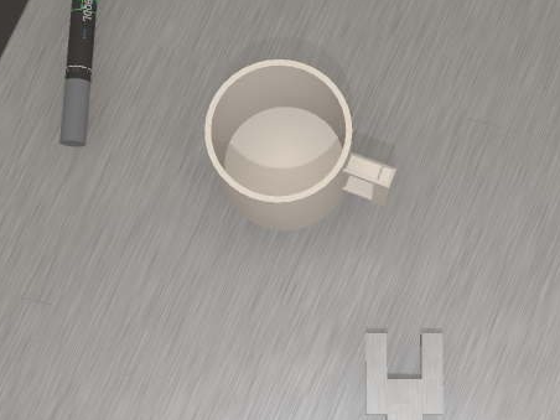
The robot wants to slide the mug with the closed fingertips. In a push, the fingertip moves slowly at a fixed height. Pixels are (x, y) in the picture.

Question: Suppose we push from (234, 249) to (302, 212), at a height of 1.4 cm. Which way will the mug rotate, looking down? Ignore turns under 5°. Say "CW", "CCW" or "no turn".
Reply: CCW
